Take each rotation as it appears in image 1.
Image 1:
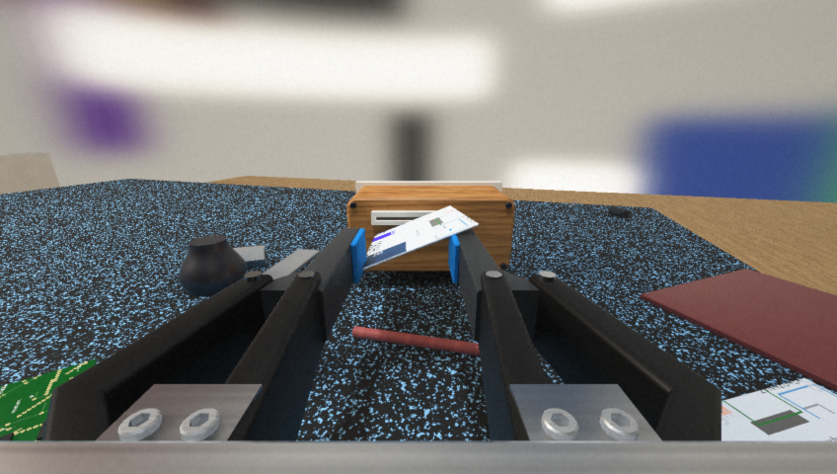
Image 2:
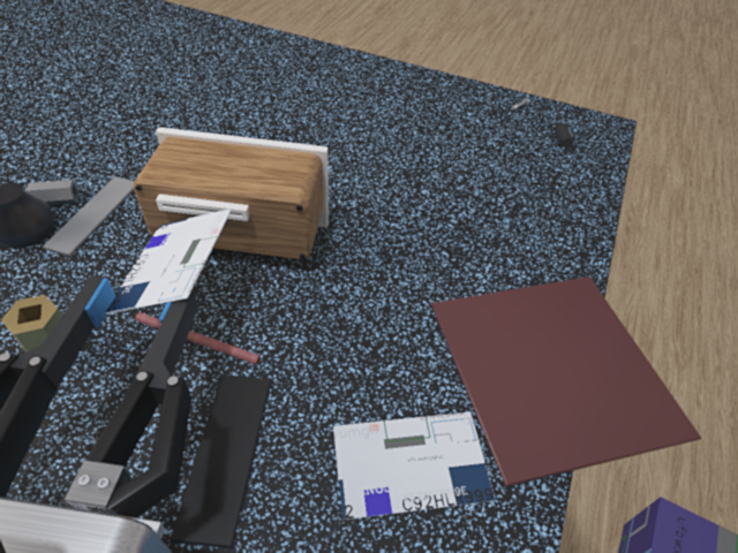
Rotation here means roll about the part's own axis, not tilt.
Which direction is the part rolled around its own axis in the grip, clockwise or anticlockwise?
Anticlockwise
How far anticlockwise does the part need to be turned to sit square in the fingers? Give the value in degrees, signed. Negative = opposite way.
-21
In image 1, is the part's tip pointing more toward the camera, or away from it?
Away
